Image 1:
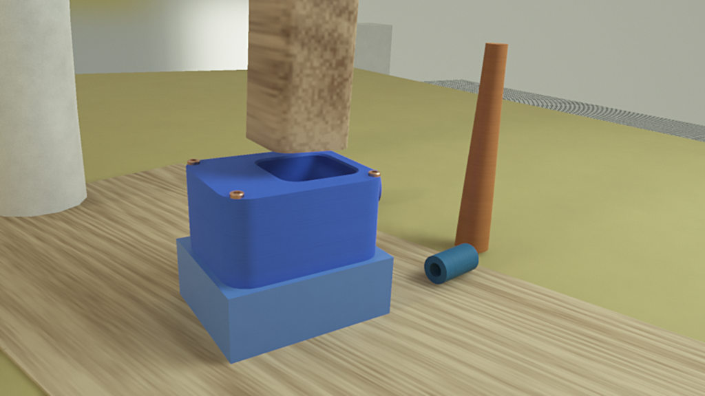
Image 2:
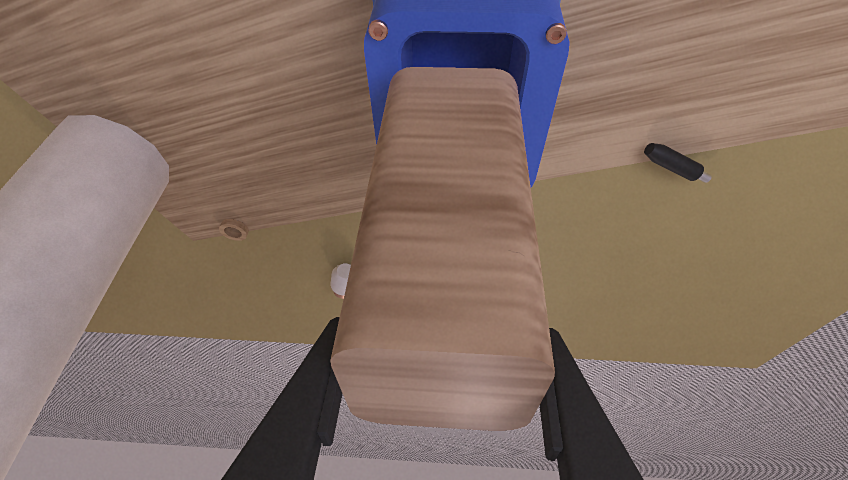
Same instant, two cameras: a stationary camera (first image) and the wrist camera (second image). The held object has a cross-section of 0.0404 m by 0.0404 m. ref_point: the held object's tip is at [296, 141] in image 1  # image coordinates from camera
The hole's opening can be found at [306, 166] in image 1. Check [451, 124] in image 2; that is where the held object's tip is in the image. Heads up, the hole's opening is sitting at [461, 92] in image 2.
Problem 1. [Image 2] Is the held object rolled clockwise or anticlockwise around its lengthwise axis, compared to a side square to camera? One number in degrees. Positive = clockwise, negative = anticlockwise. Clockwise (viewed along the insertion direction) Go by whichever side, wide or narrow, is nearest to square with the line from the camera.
0

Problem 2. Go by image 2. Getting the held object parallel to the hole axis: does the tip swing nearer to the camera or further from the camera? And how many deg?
3 degrees nearer

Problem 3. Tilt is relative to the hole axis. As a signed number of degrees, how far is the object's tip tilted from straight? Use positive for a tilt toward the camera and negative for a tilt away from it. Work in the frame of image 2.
-3°

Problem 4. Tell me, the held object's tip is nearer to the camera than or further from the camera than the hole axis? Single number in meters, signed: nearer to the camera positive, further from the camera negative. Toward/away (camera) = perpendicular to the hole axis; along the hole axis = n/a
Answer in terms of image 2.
-0.0042

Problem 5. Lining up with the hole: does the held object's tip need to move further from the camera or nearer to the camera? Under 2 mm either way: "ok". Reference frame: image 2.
Nearer

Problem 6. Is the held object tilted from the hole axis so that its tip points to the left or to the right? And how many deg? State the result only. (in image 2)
0 degrees
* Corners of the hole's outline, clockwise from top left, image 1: [251, 160], [321, 152], [363, 171], [288, 182]
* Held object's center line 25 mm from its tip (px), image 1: [298, 90]
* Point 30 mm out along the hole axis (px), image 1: [307, 105]
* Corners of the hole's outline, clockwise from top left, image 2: [399, 33], [530, 36], [511, 140], [405, 136]
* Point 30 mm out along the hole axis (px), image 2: [459, 150]
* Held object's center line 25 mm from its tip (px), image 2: [449, 173]
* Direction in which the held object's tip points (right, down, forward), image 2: [0.06, -0.76, 0.64]
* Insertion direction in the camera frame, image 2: [0.06, -0.79, 0.61]
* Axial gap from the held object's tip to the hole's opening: 0.0120 m
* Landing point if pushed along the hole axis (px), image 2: [452, 102]
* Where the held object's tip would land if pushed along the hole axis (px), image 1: [295, 165]

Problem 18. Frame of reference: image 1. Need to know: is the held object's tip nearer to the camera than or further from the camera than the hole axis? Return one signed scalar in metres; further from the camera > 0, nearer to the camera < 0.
0.0005
